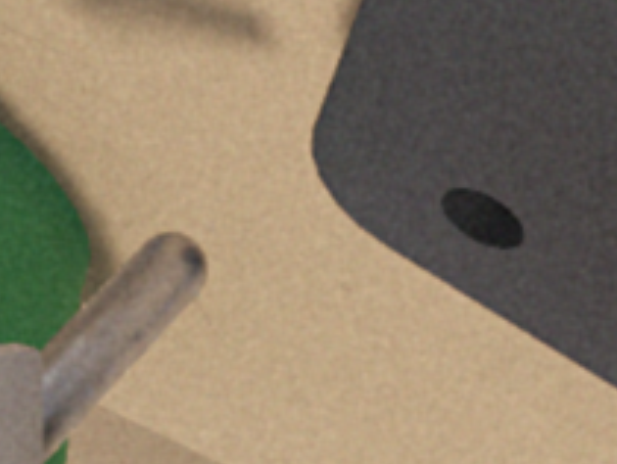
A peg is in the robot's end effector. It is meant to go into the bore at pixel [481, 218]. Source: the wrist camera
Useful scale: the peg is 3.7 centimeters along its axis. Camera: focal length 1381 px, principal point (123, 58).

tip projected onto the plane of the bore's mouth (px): (261, 151)

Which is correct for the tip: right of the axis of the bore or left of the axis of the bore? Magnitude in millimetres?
left, 18.2 mm

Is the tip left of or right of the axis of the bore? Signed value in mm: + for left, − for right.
+18.2

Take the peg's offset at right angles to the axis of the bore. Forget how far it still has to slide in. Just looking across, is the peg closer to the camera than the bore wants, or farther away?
farther away

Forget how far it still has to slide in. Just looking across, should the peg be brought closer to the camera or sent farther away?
closer

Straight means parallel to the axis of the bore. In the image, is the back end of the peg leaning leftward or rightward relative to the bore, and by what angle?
Leftward, 7.8°
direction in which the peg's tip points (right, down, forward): [0.68, -0.65, 0.34]

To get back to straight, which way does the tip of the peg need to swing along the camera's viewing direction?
Away from the camera
